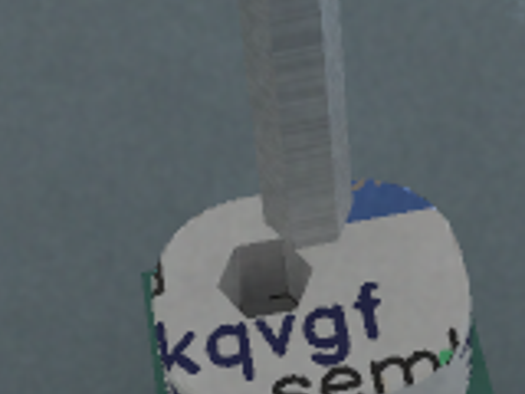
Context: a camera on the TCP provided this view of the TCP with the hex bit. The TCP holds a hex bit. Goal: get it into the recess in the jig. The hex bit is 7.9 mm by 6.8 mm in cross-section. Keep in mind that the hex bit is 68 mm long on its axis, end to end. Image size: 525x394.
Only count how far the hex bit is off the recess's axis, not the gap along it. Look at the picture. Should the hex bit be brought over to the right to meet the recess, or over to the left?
left
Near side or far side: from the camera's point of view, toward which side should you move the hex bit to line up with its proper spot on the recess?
Near side
